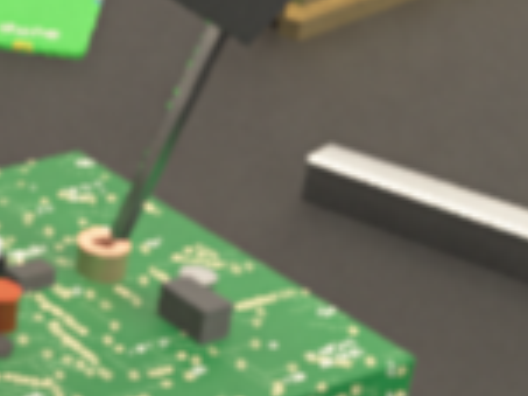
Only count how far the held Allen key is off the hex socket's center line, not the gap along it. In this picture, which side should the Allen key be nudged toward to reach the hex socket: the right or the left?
It should be nudged toward the left.
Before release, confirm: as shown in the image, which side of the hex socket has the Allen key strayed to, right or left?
Right
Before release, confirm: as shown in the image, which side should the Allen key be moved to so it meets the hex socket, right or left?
Left
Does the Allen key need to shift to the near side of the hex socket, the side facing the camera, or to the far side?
far
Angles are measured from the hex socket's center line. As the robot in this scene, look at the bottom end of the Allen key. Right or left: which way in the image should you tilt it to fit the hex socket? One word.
right
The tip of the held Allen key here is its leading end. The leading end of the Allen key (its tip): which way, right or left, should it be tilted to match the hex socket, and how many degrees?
Right, 16°
